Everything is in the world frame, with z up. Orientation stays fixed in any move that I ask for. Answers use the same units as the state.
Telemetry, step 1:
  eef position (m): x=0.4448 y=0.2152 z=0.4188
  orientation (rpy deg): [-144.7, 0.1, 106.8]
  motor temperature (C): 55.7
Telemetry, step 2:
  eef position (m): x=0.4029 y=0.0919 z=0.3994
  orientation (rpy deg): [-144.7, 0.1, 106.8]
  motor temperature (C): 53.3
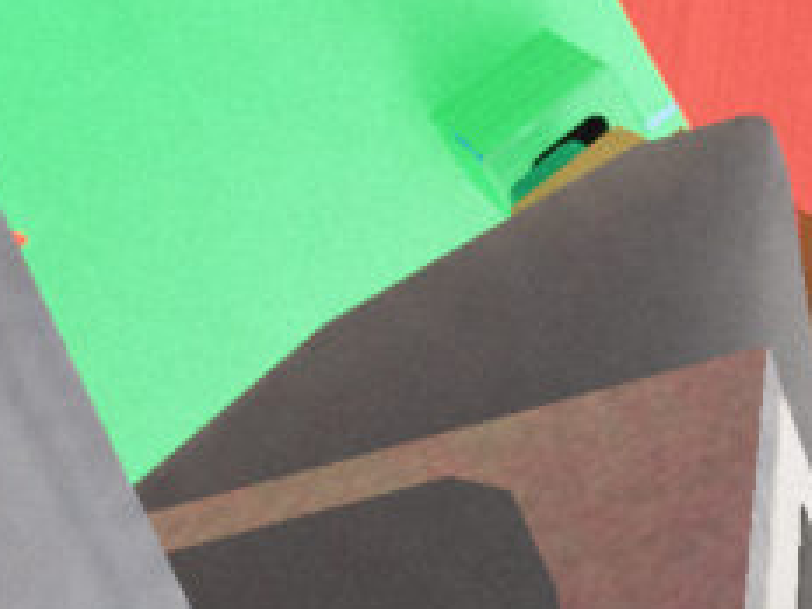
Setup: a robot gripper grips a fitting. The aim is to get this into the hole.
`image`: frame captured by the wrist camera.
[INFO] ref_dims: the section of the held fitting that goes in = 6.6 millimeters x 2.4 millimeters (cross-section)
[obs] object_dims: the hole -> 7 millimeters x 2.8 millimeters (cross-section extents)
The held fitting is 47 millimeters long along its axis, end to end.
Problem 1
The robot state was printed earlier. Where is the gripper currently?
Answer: x=0.4029 y=0.0919 z=0.3994
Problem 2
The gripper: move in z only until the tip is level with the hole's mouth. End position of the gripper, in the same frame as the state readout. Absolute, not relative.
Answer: x=0.4029 y=0.0919 z=0.3975
